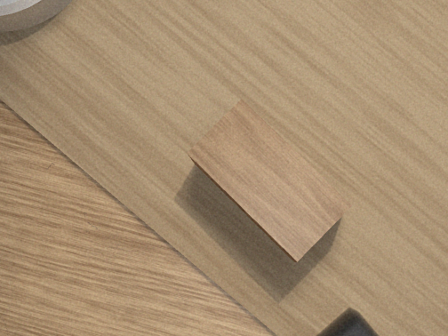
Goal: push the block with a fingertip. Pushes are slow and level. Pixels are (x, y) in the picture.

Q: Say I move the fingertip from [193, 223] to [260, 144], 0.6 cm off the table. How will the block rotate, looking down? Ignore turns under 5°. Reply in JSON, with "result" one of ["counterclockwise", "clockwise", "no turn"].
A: {"result": "clockwise"}
